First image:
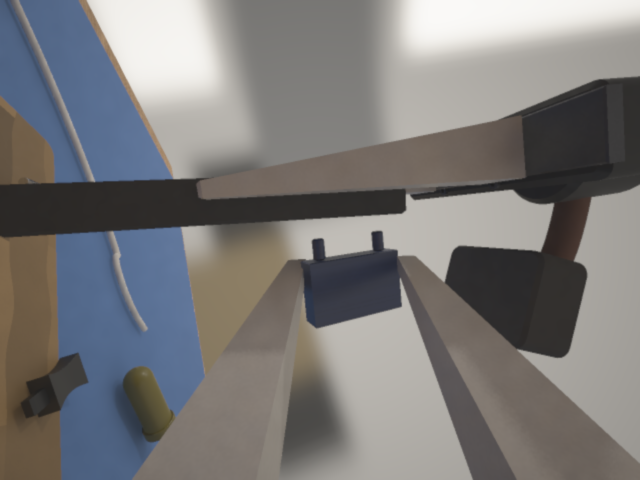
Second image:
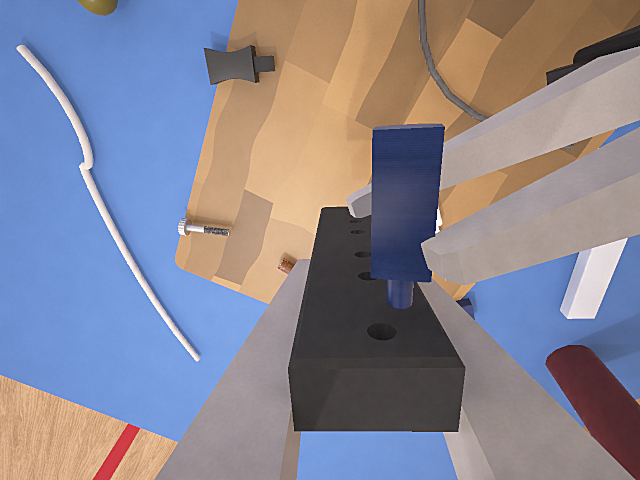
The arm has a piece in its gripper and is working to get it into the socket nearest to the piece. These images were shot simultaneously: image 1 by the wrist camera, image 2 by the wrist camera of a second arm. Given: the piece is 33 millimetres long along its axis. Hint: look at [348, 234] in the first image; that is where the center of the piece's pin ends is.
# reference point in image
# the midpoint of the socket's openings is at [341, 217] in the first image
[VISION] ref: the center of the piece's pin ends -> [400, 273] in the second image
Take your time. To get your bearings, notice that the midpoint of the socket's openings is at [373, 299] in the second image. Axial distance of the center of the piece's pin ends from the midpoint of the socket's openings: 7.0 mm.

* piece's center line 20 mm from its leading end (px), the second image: [404, 188]
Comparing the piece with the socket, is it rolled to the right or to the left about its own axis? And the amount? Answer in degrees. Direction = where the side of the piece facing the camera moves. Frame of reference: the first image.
12° right
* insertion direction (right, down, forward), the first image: [-0.06, -0.99, -0.09]
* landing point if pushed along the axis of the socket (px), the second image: [399, 300]
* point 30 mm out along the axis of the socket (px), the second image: [374, 174]
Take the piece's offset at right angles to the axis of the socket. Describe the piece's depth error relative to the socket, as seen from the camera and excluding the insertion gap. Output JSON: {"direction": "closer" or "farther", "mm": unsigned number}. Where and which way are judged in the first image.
{"direction": "closer", "mm": 5.5}
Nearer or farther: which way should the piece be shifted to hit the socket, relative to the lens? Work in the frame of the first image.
Farther
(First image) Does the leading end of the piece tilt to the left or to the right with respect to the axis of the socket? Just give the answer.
left
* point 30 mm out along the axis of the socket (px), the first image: [344, 288]
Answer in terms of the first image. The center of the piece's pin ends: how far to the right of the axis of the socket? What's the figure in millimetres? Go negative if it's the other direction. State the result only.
2.6
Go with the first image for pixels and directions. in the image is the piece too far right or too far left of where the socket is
too far right
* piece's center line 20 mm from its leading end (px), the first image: [352, 284]
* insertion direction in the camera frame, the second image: [0.05, 0.95, 0.31]
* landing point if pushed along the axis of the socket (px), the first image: [347, 216]
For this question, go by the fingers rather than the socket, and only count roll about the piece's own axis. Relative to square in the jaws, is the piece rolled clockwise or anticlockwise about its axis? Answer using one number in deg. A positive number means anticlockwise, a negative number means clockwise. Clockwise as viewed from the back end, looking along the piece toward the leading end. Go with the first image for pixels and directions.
-26
